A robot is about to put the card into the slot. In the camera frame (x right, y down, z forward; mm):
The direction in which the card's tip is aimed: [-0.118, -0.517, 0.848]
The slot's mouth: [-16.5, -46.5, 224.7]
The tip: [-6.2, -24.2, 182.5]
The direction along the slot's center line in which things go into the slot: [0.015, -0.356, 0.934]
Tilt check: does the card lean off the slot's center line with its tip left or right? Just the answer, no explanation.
Left

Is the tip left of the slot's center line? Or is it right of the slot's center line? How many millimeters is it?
Right, 11.0 mm

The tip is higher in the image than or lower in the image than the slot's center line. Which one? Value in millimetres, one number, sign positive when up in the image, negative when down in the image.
-5.8

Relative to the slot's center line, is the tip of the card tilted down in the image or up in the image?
Up
